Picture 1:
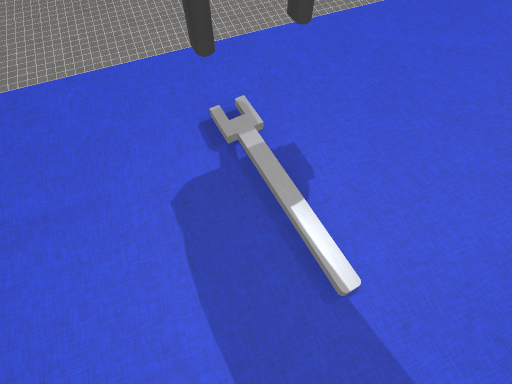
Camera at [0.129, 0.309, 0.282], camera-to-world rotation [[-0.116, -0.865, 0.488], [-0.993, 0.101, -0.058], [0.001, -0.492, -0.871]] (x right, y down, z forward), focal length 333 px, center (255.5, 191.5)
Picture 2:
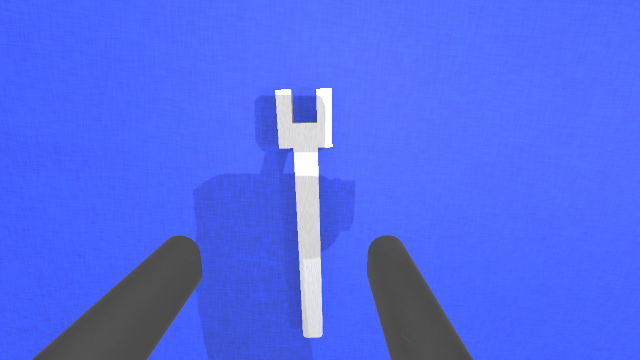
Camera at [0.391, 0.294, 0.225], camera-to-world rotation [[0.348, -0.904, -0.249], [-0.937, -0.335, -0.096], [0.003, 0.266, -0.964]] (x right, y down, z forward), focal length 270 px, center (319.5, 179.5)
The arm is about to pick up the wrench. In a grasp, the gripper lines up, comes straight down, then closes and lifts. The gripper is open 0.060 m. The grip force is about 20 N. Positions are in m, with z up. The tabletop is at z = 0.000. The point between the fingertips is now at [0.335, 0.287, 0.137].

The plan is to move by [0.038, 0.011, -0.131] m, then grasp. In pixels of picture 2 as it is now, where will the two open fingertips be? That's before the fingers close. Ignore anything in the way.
[269, 125] and [344, 125]

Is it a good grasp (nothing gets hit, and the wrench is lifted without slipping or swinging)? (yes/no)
no
